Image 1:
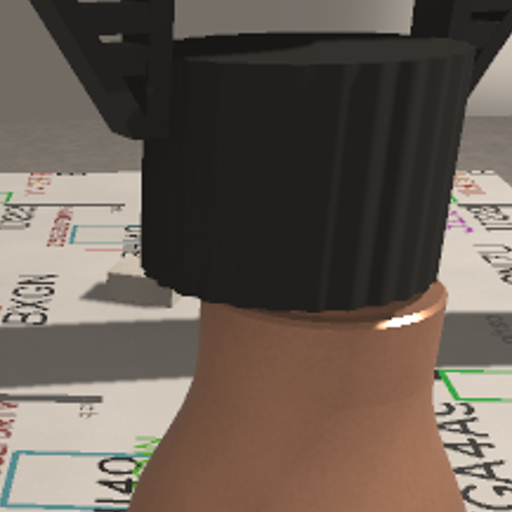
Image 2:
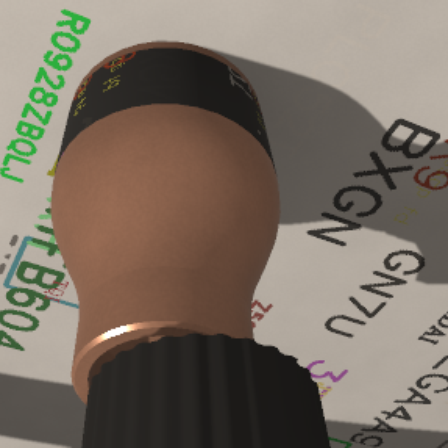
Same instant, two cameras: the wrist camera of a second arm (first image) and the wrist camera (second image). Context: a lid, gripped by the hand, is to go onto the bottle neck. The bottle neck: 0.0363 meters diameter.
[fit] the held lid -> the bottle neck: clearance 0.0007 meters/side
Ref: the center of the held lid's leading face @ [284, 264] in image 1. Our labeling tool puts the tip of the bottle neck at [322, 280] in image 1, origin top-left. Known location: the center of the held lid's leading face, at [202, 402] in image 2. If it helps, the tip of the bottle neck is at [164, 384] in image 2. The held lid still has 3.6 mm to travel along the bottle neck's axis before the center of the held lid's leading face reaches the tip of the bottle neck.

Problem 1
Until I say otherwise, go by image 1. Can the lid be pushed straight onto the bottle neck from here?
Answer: No. Shift the lid 5.7 mm to the right and 4.2 mm away from the viewer. Then push it straight on.

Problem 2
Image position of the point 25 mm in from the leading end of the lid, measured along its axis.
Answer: [301, 83]

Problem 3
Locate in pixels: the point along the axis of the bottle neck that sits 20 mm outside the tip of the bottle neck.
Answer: [338, 144]

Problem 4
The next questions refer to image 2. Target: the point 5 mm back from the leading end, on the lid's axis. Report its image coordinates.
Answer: [203, 430]

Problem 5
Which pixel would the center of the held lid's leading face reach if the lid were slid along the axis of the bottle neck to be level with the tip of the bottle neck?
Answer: [201, 383]

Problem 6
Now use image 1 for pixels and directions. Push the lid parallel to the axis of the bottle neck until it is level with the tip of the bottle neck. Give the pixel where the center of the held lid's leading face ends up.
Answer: [282, 287]

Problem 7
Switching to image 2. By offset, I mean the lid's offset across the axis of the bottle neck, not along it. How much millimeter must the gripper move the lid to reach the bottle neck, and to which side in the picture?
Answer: 7.0 mm to the left

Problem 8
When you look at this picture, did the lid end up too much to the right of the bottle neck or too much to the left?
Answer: right

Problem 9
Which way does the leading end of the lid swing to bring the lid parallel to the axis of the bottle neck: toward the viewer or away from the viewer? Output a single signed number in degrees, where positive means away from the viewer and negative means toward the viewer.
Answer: 1.5
